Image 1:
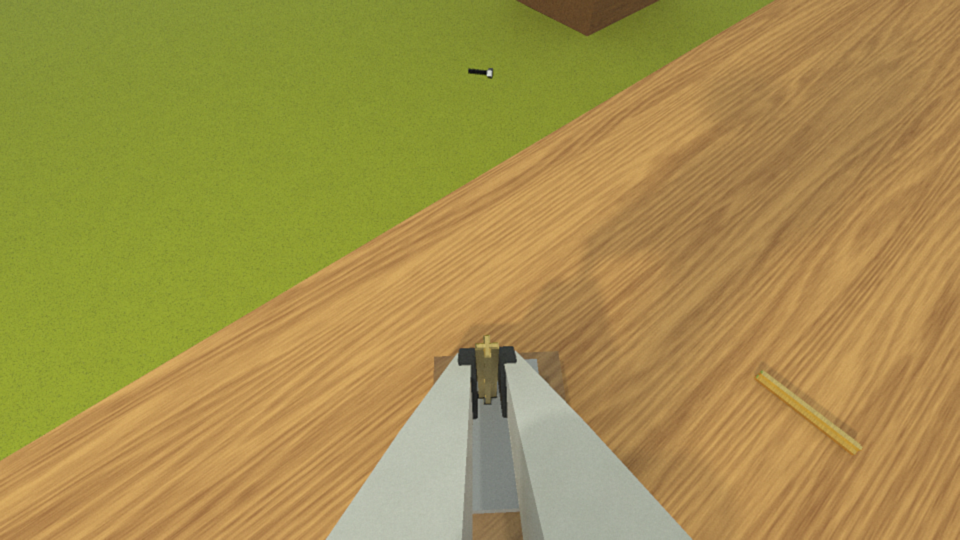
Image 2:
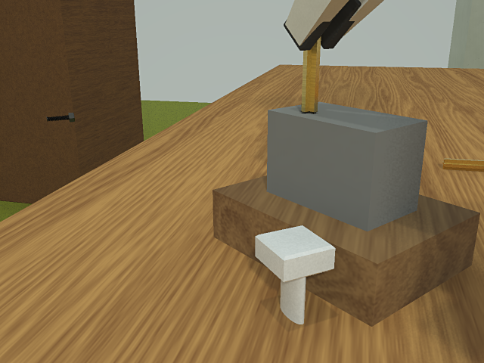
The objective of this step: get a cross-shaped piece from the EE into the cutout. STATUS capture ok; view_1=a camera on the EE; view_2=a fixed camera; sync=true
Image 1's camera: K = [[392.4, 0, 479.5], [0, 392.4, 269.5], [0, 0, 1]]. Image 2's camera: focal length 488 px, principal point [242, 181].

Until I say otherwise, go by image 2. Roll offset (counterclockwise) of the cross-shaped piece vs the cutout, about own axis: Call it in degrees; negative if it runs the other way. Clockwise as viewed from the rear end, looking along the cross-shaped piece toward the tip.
0.0
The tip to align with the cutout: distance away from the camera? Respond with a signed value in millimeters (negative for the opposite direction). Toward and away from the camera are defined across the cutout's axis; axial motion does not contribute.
+0.1
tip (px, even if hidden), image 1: [487, 394]
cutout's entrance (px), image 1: [487, 394]
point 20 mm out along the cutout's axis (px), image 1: [487, 380]
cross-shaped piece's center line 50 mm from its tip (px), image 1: [487, 355]
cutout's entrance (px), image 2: [308, 112]
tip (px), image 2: [309, 111]
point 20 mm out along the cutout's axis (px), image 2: [310, 67]
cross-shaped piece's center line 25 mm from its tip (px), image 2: [311, 56]
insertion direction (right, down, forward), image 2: [0.00, 0.95, 0.32]
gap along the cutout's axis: 0.2 mm
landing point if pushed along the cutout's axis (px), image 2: [309, 112]
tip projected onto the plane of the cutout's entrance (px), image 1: [487, 394]
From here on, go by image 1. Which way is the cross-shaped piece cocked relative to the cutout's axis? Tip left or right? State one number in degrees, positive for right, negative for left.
0.0
